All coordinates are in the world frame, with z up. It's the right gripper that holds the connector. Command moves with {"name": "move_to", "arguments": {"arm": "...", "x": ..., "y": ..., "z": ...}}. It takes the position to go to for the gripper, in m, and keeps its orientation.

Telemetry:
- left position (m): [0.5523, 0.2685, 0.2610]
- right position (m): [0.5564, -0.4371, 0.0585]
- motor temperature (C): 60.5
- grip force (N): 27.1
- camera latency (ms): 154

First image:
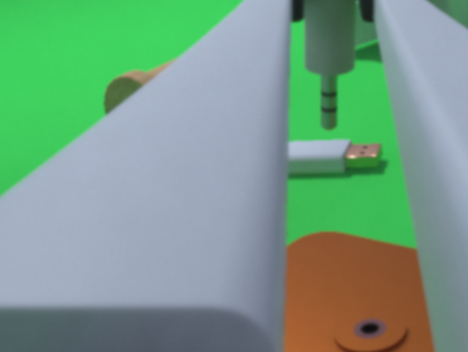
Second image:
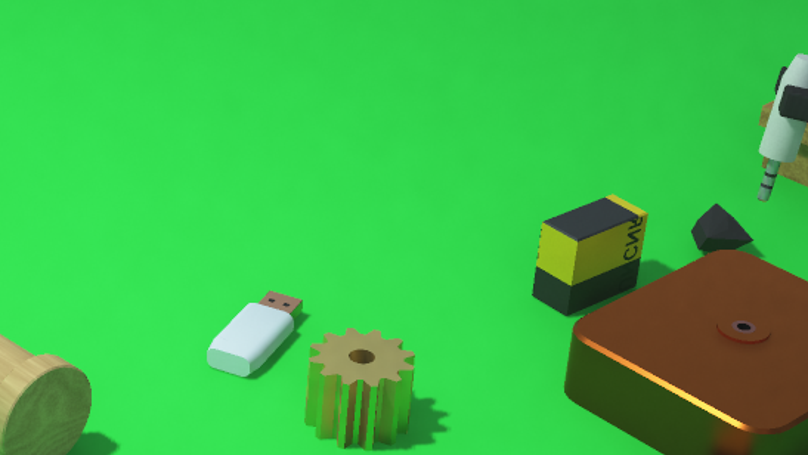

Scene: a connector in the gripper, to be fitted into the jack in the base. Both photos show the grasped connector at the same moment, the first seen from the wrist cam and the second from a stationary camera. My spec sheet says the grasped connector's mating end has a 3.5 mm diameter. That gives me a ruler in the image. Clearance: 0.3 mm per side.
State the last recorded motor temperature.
60.5 C
